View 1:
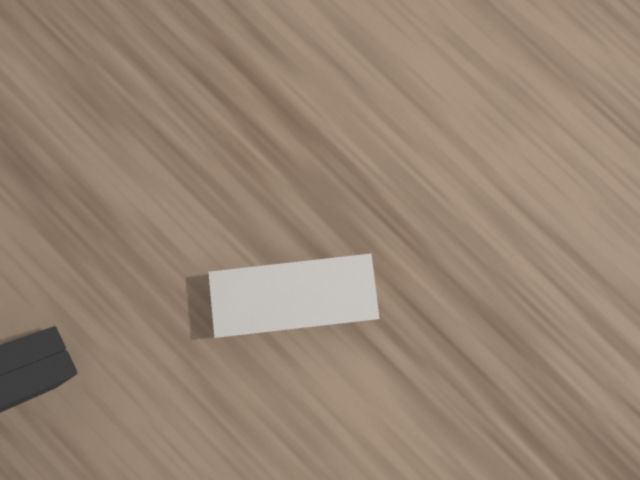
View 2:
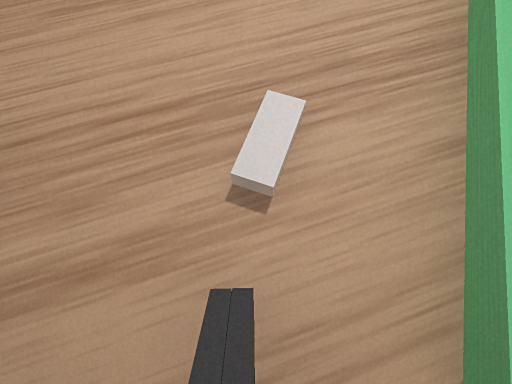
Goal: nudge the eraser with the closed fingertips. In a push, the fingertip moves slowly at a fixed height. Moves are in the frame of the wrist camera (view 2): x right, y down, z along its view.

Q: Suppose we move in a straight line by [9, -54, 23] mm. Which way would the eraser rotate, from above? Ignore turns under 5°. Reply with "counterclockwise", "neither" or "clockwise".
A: neither
